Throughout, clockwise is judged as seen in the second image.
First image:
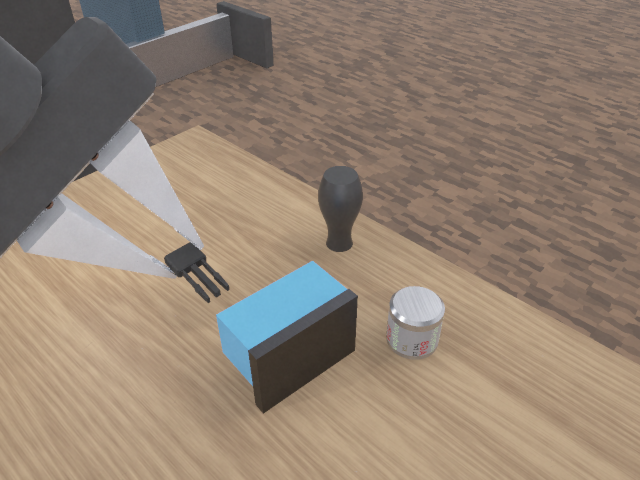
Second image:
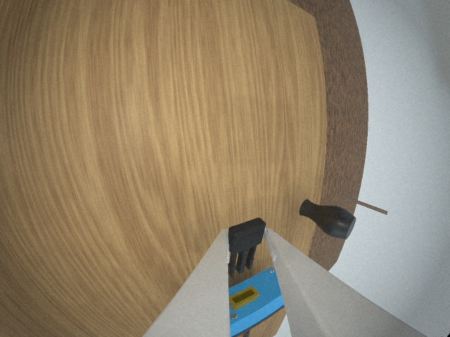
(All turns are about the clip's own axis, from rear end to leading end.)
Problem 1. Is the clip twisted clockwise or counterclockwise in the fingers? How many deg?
28 degrees counterclockwise

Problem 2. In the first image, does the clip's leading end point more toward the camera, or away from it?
Toward

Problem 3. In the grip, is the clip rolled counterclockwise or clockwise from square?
Counterclockwise
